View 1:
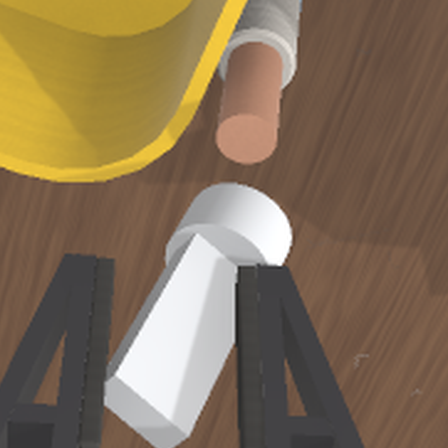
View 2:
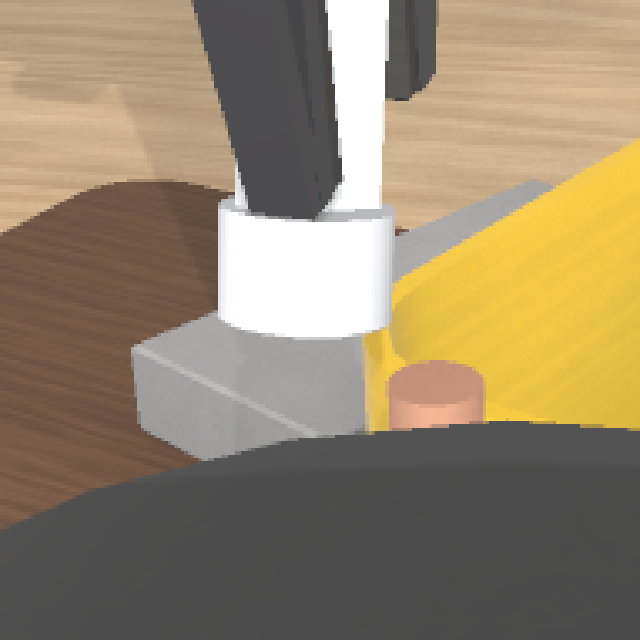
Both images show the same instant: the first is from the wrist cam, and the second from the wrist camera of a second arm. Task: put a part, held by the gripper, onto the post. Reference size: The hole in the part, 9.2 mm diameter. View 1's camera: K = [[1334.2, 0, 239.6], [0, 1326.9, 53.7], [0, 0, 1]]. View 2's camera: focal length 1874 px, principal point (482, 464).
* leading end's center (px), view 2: (304, 319)
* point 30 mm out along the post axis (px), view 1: (229, 281)
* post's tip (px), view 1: (246, 139)
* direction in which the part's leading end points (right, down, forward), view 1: [0.32, -0.49, 0.81]
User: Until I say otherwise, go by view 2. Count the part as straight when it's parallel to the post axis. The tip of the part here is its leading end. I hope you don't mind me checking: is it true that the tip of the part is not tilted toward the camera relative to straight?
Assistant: No
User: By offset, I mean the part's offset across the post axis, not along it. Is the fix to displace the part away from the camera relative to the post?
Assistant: No
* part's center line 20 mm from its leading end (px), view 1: (191, 317)
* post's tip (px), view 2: (435, 383)
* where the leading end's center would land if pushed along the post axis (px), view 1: (242, 205)
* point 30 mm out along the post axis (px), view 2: (425, 47)
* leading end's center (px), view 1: (240, 226)
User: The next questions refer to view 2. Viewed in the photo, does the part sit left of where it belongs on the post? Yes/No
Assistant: Yes
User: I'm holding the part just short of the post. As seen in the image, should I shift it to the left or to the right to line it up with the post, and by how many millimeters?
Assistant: To the right, 11 mm
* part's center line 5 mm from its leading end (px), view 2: (306, 263)
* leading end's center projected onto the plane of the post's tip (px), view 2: (307, 368)
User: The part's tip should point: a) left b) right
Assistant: b
